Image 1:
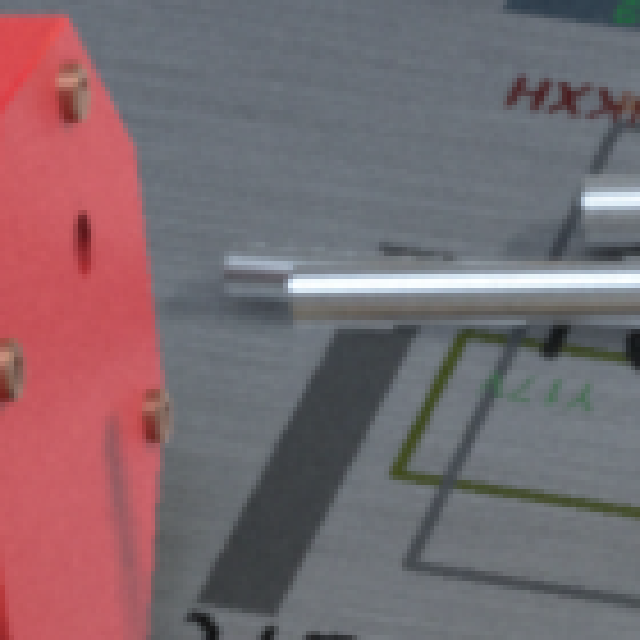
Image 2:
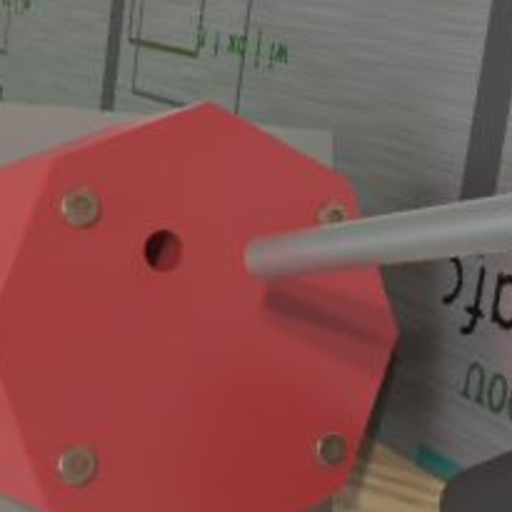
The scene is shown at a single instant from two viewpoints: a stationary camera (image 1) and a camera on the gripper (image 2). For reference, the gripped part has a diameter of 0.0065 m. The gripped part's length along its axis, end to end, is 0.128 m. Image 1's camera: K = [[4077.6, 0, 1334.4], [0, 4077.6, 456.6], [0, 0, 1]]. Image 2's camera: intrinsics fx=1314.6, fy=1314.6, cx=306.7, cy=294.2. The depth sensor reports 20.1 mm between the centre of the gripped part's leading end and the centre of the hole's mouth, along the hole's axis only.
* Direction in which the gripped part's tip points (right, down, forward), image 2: [-0.58, 0.06, 0.81]
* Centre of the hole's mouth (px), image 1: (83, 243)
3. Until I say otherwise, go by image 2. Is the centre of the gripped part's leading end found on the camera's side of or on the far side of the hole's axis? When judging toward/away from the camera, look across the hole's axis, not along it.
Far side
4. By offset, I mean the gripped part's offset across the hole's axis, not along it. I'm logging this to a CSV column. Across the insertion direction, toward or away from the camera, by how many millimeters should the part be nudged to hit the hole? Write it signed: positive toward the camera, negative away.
7
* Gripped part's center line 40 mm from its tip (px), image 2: (441, 231)
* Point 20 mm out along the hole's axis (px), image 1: (284, 240)
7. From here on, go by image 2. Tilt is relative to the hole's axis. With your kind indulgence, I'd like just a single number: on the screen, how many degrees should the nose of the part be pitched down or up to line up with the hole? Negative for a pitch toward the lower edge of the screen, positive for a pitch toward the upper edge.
+3.5°
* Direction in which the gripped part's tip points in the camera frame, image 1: [-0.99, 0.02, -0.15]
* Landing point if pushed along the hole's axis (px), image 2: (200, 259)
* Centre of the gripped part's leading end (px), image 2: (262, 257)
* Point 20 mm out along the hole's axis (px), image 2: (223, 248)
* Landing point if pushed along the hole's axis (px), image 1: (94, 299)
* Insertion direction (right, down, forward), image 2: [-0.53, -0.01, 0.85]
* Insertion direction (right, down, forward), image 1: [-1.00, 0.02, -0.06]
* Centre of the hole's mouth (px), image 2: (163, 251)
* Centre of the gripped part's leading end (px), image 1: (293, 295)
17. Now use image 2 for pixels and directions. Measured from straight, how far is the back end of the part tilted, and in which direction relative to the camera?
4.0°, away from the camera
